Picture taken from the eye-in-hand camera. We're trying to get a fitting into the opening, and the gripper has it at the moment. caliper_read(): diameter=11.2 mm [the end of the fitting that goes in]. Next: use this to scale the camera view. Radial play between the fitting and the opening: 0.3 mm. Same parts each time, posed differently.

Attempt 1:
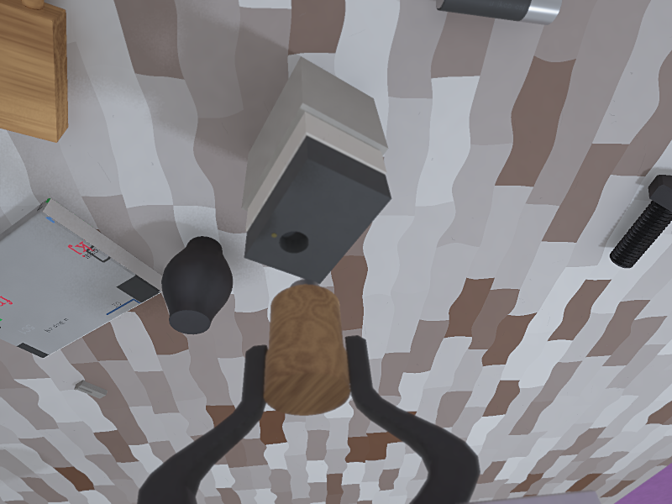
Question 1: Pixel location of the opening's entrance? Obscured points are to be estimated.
[294, 242]
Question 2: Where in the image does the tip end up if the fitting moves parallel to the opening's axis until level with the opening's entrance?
[303, 235]

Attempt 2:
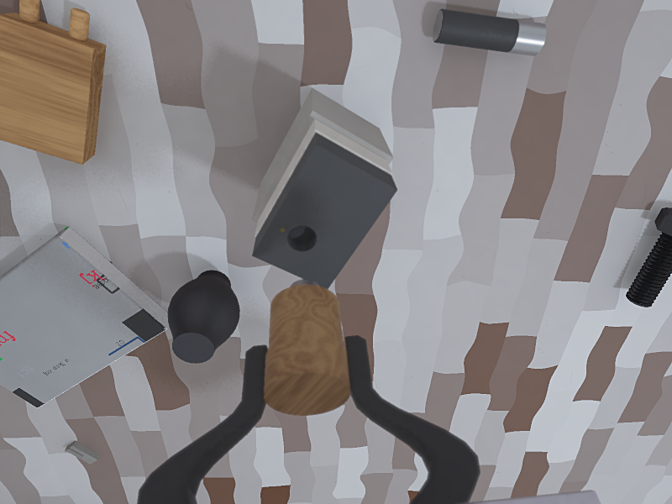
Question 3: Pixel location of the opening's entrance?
[302, 238]
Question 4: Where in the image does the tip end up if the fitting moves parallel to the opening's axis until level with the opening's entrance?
[305, 245]
